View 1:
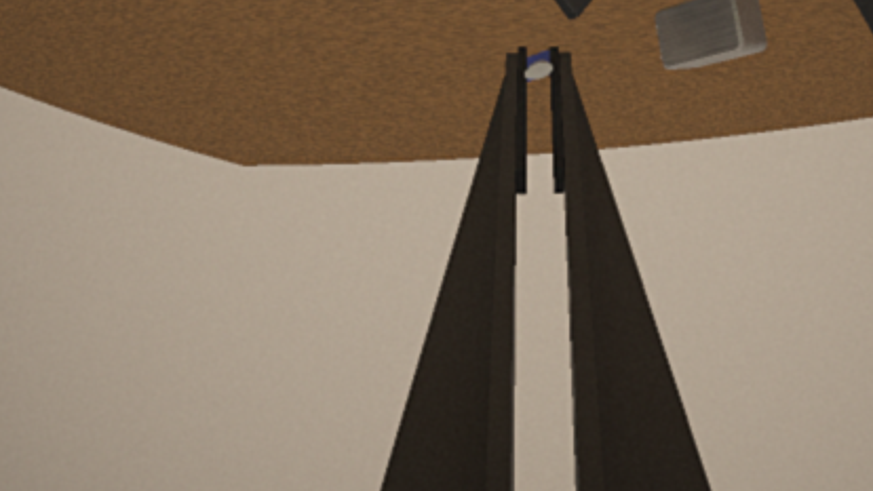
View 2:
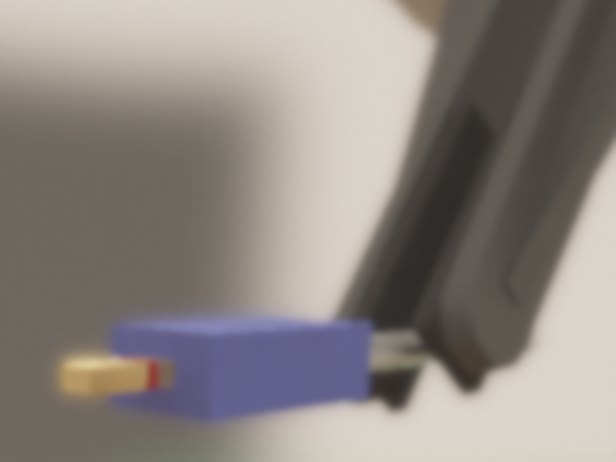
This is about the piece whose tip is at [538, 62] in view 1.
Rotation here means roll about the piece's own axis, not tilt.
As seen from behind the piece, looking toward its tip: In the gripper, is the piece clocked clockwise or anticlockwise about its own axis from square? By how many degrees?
anticlockwise, 18.5 deg
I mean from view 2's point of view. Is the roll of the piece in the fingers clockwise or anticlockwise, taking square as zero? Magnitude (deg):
clockwise, 18.5 deg
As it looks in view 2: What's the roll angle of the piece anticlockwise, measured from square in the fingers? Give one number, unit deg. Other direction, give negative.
-18.5
